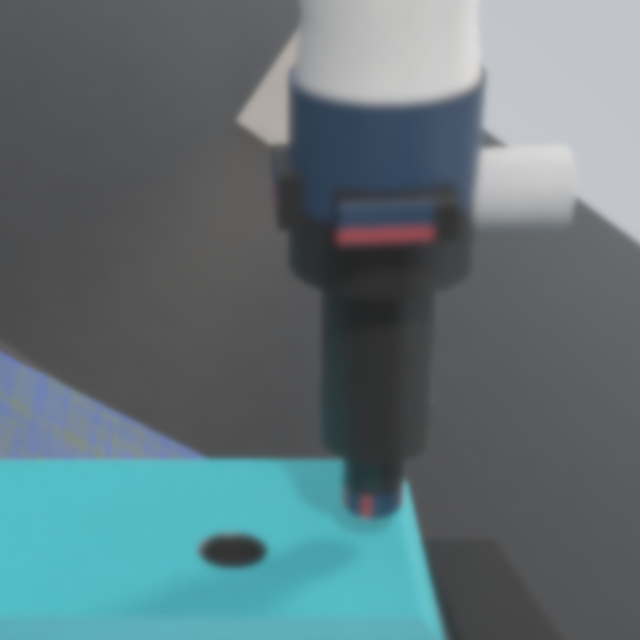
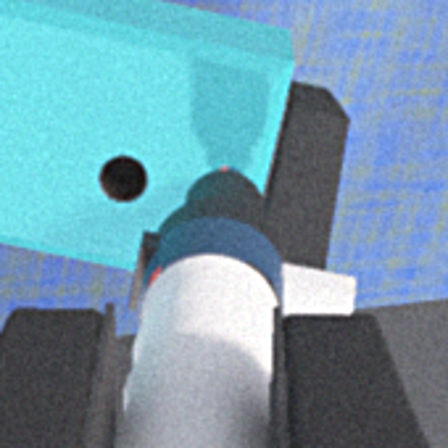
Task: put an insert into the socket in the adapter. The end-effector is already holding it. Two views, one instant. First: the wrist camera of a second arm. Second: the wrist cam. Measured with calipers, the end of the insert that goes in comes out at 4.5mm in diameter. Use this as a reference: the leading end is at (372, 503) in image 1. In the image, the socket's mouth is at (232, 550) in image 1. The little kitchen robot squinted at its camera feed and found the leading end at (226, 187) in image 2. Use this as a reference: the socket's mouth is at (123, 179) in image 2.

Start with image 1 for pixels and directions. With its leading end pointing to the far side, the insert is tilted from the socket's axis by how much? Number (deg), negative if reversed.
3
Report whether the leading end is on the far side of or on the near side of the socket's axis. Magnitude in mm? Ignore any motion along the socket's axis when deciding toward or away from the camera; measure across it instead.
3.0 mm to the far side
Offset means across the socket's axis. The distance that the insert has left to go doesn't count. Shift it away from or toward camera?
Toward
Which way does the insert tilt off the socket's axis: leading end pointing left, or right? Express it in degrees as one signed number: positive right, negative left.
2
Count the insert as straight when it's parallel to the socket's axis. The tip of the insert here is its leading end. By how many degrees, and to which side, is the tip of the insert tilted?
2° to the right
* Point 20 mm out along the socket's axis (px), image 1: (234, 292)
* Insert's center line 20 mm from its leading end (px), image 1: (380, 248)
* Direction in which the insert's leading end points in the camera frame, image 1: [0.03, 0.85, 0.53]
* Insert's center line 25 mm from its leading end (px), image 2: (214, 287)
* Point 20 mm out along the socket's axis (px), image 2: (110, 245)
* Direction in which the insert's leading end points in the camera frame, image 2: [0.08, -0.38, 0.92]
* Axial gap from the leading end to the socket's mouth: 2.6 mm
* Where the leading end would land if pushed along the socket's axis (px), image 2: (227, 179)
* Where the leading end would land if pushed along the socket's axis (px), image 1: (370, 533)
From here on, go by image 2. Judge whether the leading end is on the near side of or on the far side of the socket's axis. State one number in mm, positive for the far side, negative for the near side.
-1.1
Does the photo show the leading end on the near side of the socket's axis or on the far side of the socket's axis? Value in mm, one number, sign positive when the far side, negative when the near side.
-1.1
